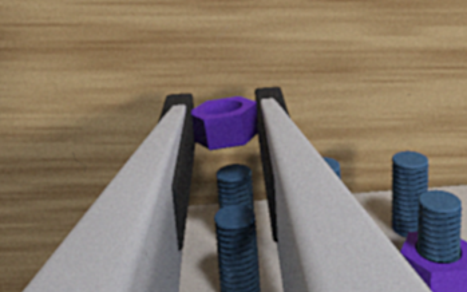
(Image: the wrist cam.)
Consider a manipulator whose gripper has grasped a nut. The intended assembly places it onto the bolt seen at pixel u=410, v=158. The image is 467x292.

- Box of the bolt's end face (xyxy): [392, 150, 428, 166]
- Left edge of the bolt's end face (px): [392, 158]
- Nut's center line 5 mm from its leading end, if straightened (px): [225, 115]

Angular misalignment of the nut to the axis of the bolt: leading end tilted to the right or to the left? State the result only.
Right

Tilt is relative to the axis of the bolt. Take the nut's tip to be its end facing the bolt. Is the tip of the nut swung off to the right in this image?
Yes.
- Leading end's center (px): [227, 137]
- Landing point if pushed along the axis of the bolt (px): [230, 170]

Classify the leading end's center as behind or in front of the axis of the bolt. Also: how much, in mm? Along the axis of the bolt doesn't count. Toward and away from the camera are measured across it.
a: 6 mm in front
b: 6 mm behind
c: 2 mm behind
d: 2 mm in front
a

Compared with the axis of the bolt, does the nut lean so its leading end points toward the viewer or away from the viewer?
Toward
